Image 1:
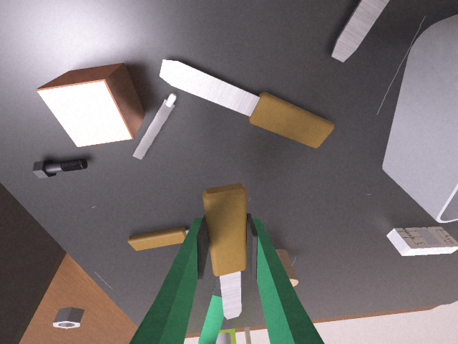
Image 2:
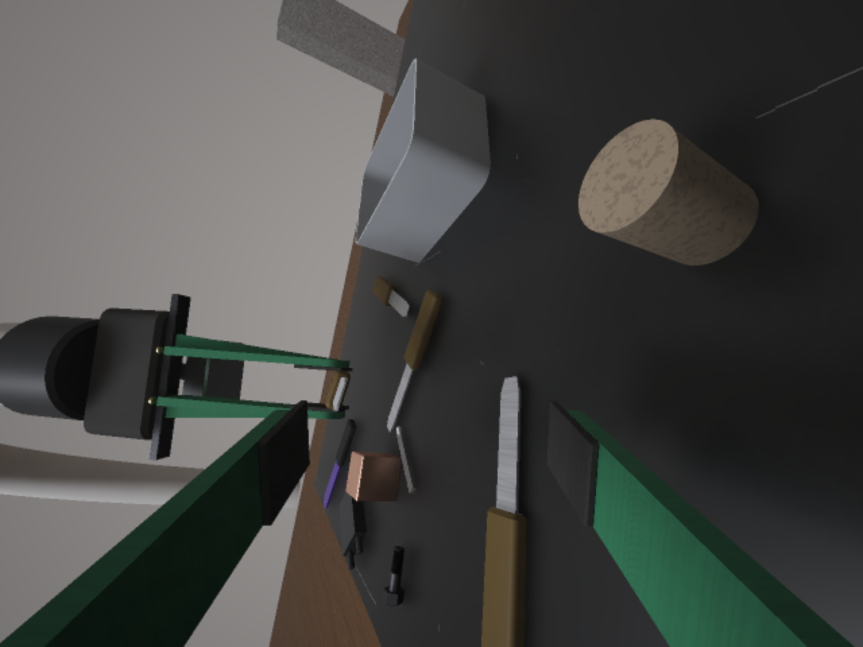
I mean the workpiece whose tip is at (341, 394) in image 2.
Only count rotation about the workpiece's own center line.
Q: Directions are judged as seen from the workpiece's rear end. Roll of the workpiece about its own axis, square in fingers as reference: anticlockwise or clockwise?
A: Anticlockwise
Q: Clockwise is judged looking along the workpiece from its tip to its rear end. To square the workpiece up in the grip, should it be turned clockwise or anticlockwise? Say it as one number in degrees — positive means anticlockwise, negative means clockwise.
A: 13
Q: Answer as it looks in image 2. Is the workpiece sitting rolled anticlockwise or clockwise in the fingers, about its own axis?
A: Clockwise
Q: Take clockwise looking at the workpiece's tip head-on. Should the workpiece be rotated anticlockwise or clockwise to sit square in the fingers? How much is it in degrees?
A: Anticlockwise, 13°
